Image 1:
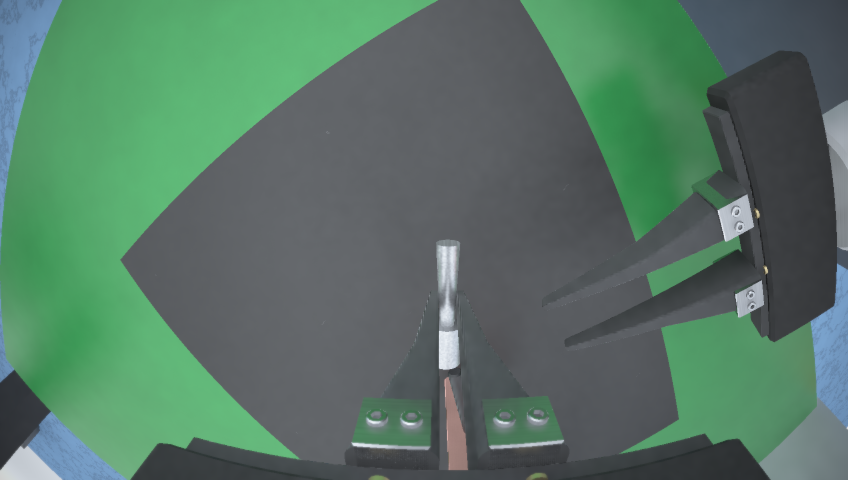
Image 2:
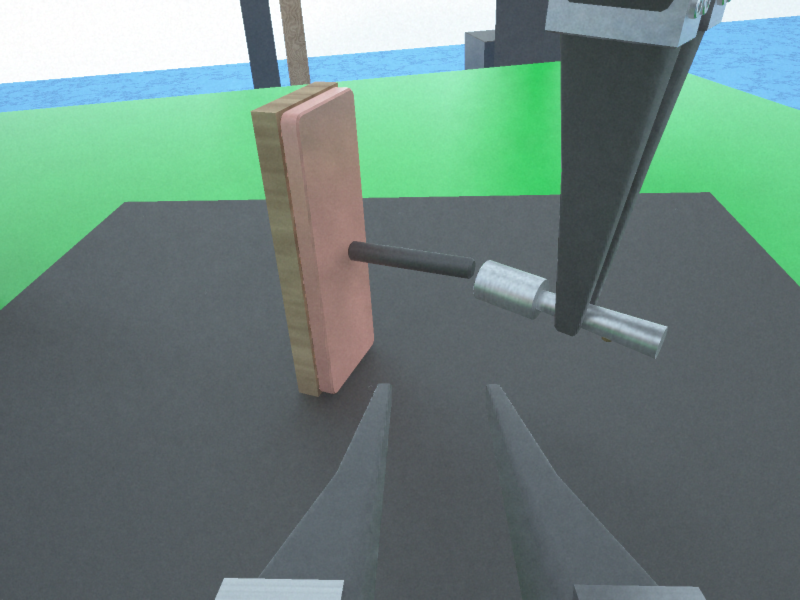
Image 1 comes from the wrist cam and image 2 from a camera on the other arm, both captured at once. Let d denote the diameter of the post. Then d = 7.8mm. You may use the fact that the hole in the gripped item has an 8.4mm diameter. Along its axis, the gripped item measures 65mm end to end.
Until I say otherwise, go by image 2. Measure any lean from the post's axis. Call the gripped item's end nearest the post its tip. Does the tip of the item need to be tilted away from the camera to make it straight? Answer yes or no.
no

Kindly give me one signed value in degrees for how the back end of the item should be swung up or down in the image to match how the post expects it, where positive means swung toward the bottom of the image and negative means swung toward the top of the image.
-10°

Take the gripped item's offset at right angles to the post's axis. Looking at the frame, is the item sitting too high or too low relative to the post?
Too low

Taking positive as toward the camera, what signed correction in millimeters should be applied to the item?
+6 mm

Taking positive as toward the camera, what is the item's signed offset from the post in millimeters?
-6 mm
